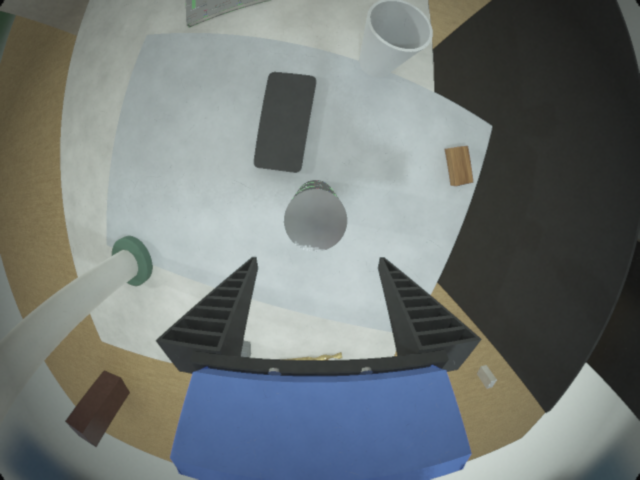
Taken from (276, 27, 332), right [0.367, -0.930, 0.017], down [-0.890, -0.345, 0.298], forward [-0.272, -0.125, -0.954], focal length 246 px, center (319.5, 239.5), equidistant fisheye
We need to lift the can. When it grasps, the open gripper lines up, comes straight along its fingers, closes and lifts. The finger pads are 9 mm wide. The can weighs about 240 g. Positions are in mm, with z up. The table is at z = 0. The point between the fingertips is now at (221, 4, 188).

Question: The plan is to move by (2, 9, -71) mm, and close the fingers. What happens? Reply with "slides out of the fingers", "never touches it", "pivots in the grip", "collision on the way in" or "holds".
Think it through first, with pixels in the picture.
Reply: Open fingertips: (266, 227) and (352, 227)
Their height above the table: 117 mm
Way in: clear.
The fingers overlap it by 19 mm from their tips.
Width at the pads: 50 mm
Once gripped, the pads press on it about 15° from head-on.
Weight: about 240 g
Center of mass: (315, 207)
The pads can hold that.
Answer: holds

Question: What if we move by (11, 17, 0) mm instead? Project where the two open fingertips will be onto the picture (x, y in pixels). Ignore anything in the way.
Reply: (237, 238) and (362, 239)

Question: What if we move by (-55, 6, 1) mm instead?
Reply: (231, 323) and (337, 326)

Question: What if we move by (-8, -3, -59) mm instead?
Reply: (273, 245) and (362, 245)

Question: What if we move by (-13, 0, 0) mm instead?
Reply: (252, 279) and (369, 280)
